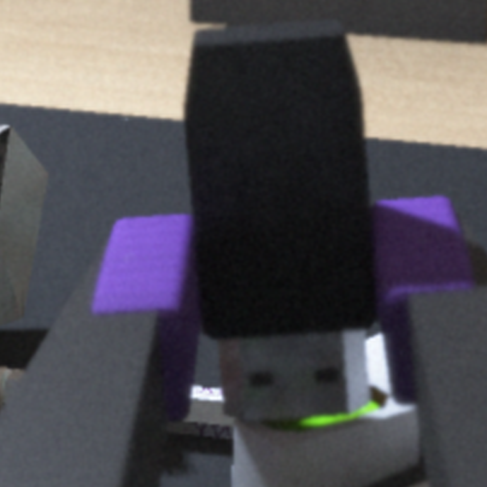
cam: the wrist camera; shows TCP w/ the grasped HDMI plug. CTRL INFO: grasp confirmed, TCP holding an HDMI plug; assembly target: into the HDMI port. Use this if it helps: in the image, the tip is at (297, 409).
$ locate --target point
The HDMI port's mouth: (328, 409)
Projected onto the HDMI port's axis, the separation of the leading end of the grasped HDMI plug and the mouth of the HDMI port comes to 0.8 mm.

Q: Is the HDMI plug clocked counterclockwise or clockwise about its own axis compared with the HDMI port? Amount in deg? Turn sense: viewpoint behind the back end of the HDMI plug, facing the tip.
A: 34° clockwise
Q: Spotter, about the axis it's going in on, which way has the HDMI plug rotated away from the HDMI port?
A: Clockwise
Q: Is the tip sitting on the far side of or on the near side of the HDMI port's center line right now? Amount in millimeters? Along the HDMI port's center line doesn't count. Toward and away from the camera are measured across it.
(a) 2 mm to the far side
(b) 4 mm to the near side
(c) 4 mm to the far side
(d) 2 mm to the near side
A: d
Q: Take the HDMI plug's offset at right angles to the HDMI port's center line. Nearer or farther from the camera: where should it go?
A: farther
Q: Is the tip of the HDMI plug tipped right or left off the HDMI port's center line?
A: right
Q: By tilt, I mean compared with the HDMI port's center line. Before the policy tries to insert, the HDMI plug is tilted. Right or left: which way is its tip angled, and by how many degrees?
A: Right, 6 degrees
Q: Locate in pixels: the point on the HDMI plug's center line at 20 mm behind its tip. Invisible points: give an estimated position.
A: (281, 208)
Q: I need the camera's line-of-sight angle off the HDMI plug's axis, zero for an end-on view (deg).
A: 64
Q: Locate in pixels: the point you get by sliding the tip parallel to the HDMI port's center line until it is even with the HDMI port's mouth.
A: (296, 417)
